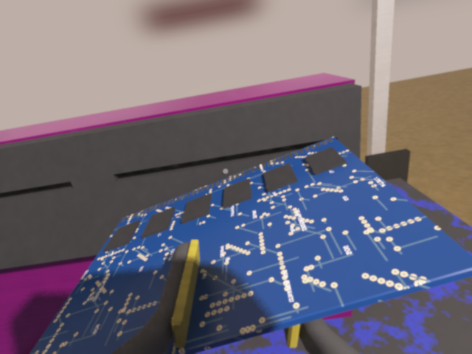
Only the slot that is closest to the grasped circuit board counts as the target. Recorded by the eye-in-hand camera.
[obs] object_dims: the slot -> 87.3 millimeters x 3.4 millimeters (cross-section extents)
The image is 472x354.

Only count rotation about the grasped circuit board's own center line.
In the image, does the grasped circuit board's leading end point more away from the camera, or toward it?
away

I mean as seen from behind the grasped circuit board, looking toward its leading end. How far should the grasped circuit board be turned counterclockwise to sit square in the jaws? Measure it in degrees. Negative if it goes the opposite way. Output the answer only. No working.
-23

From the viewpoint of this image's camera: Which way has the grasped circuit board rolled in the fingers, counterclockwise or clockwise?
counterclockwise
